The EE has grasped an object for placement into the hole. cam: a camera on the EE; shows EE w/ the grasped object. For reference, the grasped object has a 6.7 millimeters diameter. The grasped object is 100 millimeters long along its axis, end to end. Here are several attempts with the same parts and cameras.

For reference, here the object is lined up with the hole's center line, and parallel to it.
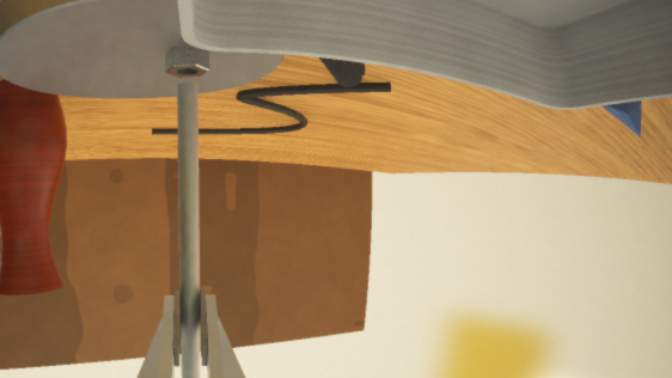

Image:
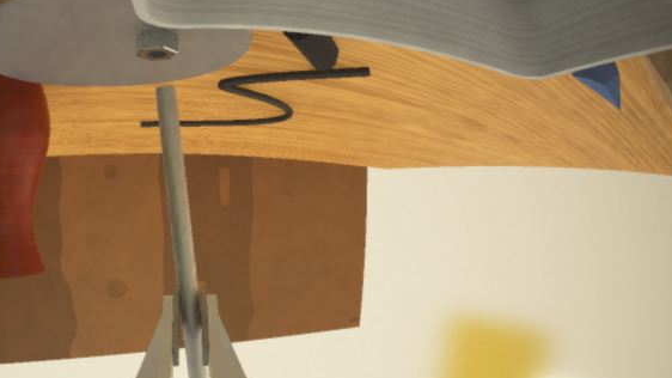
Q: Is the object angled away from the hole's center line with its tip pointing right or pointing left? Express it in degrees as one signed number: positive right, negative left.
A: -6
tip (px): [165, 88]
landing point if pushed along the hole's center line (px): [165, 53]
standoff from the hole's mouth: 13.1 mm

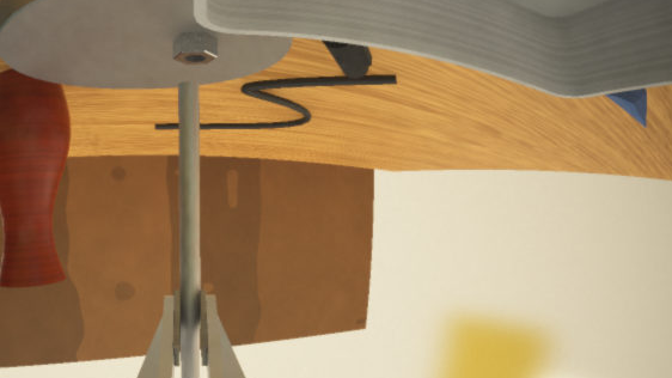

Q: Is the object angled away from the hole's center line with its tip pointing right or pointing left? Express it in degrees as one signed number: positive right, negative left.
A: 0
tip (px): [188, 84]
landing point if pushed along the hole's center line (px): [188, 58]
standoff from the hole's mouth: 9.1 mm
